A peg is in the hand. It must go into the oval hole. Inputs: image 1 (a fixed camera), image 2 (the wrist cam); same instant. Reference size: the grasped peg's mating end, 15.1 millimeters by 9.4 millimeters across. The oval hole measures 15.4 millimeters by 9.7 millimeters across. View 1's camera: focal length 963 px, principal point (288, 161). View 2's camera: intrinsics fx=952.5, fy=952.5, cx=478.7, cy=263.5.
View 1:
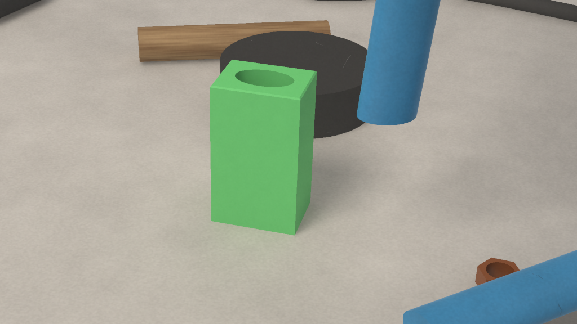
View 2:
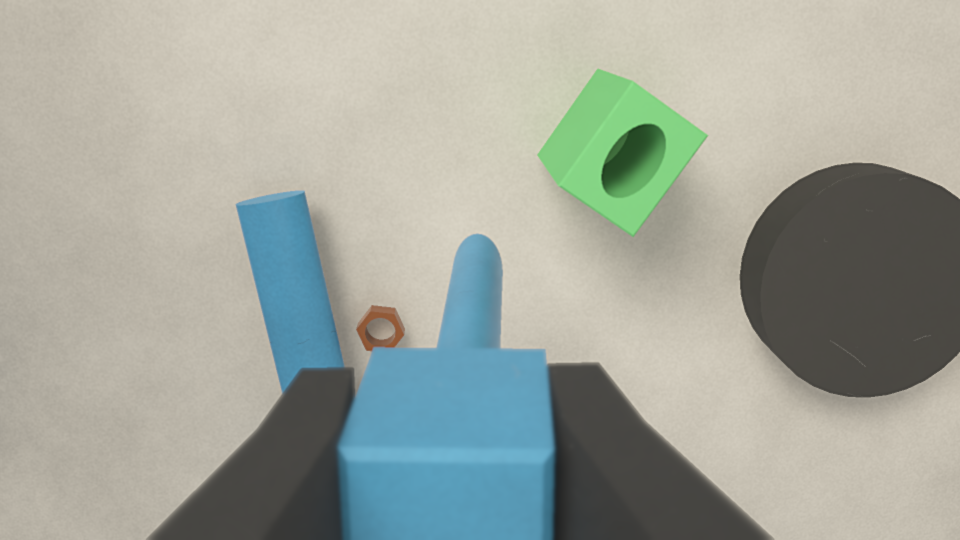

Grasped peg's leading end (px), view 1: (386, 114)
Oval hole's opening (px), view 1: (264, 78)
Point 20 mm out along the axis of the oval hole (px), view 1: (266, 3)
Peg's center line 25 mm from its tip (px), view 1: (405, 17)
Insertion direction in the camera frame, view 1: [-0.03, 0.87, 0.50]
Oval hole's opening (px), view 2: (633, 161)
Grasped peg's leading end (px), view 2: (477, 272)
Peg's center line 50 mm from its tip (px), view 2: (464, 385)
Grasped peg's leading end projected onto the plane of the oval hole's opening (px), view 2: (477, 271)
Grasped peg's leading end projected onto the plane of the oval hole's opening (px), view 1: (386, 117)
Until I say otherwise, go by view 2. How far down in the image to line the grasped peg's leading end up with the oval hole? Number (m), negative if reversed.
-0.021
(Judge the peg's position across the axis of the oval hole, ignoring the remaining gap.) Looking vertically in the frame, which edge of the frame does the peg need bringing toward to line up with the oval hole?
The top edge
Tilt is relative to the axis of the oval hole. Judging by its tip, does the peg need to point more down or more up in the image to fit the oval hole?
down
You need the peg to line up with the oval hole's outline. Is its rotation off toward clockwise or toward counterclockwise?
It's off toward counterclockwise.
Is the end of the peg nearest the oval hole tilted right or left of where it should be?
right
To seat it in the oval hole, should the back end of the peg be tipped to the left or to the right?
right
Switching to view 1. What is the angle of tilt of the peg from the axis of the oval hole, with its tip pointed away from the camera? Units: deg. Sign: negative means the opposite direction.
3
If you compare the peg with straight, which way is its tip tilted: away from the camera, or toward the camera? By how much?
Away from the camera, 3 degrees
